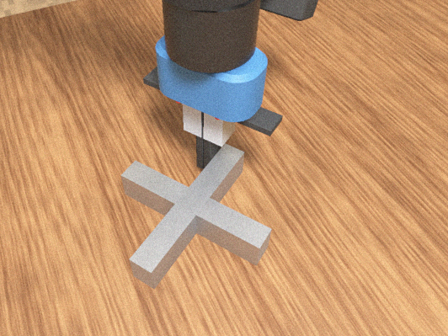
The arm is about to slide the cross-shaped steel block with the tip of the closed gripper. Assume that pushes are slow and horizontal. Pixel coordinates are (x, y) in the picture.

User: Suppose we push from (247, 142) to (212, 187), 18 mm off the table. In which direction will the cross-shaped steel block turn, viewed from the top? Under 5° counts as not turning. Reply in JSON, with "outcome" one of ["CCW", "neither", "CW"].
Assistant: {"outcome": "neither"}
